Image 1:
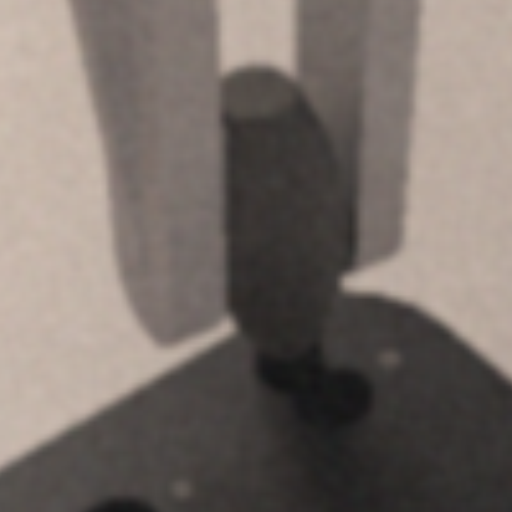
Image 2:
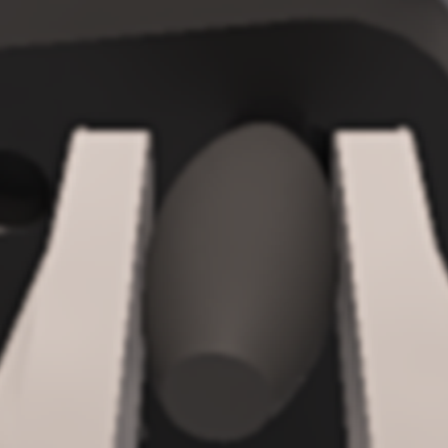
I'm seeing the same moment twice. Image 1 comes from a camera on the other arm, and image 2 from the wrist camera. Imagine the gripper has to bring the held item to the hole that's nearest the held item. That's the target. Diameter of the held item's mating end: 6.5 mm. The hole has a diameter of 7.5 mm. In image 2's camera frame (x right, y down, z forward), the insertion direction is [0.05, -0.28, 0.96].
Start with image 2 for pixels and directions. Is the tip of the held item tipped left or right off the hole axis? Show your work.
Tip at x=269, y=130
30 mm back along its center line: x=224, y=357
If it were straight, that would be at x=251, y=357
The difference has a component of 26.7 px left
At about 16.28 px/mm, that's 26.7 / 16.28 = 1.6 mm
Its rear end leans asin(1.6 / 30) = 3° that way, so its tip points right
Answer: Right

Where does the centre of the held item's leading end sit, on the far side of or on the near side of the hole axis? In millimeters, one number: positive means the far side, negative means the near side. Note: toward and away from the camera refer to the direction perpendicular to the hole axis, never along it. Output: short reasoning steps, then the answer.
Image 2: tip at x=269, y=130, hole at x=299, y=167
Image 1: tip at x=290, y=369, hole at x=334, y=396
Let g be the gap along the axis, d the offset away from image 2's camera, and s the offset to the right in image 2
s ≈ -2.5 mm
In image 2 it looks -2.7 mm out along the axis: 0.49 g + 0.87 d + 0.02 s = -2.7
In image 1 it looks 2.7 mm out along the axis: 0.66 g - 0.66 d + 0.35 s = 2.7
Solving: g = 1.5 mm, d = -3.9 mm
Answer: -3.9

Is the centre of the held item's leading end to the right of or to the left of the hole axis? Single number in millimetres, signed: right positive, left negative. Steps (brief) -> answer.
Tip at x=269, y=130, hole at x=299, y=167
Gap along the axis ≈ 1.5 mm
Pushed straight in, it lands at x=270, y=121
Its miss has a component of 32.3 px left
Scale that way ≈ 12.76 px/mm
Offset = 32.3 / 12.76 = 2.5 mm
Answer: -2.5

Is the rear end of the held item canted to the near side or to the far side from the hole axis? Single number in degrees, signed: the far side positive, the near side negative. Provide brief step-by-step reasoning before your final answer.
If it were straight, the held item would be seen about 28° from end-on
It's seen about 29° from end-on
Its rear end leans 29 - 28 = 1° to the far side, so its tip points to the near side
Answer: +1
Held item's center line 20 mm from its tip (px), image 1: x=270, y=216
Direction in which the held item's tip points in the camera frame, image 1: [0.03, 0.70, 0.72]
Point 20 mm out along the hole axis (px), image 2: x=293, y=309
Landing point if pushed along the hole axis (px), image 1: x=290, y=379

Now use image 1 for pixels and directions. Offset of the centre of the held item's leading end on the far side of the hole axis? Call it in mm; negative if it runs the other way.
+2.4

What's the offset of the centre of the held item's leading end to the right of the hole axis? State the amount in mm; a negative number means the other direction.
-4.0

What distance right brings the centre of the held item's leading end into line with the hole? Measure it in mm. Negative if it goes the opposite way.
+4.0
